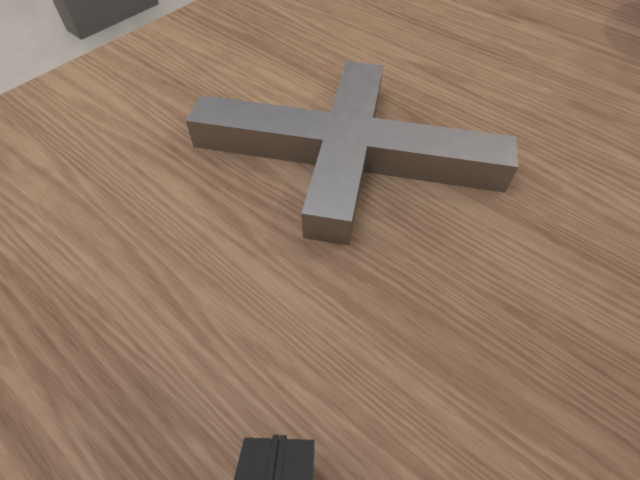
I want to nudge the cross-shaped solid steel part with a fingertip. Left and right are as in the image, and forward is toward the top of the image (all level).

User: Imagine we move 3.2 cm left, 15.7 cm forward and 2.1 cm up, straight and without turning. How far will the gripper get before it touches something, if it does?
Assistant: All the way

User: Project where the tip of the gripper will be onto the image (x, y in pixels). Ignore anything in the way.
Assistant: [221, 36]

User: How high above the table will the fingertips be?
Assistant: 2.9 cm
